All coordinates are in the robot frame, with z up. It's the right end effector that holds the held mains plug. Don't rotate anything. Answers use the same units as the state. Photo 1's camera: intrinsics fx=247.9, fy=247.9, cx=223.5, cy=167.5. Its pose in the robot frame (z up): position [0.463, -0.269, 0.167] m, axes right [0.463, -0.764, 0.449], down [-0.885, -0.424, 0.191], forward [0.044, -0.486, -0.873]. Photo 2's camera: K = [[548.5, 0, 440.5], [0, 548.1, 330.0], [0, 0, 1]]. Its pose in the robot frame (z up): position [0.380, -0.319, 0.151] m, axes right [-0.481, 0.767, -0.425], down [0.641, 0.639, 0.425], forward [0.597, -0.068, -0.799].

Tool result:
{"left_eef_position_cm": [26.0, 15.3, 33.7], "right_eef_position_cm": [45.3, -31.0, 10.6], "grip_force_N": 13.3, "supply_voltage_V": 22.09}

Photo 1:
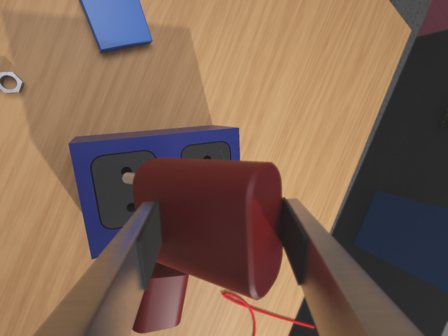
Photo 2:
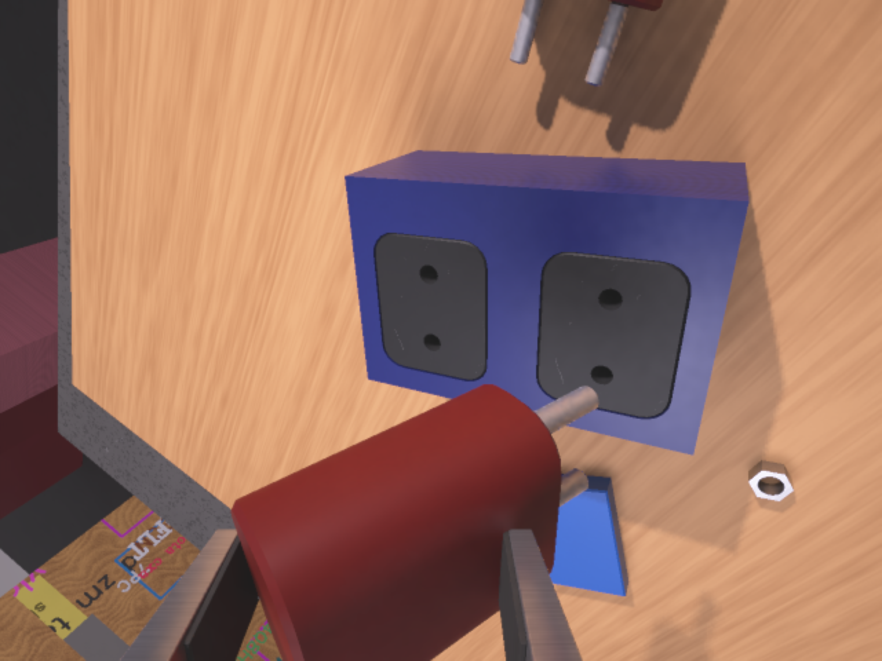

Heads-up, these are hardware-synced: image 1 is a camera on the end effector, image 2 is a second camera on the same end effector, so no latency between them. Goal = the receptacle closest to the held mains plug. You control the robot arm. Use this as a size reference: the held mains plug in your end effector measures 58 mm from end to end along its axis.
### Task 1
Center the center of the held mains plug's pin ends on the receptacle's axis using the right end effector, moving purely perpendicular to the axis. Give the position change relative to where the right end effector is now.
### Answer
[-0.2, -0.5, 0.0]
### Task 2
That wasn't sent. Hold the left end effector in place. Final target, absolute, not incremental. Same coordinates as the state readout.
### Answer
[26.0, 15.3, 33.7]
